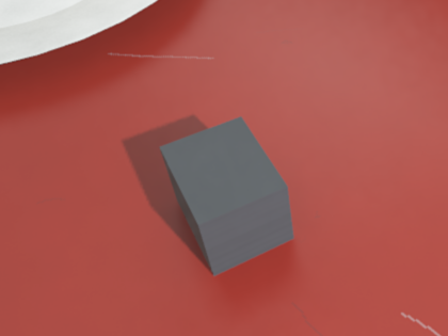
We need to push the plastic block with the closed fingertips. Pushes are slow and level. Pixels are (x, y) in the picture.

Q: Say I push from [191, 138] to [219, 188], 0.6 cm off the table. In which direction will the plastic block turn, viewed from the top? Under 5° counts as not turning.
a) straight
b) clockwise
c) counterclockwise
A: a
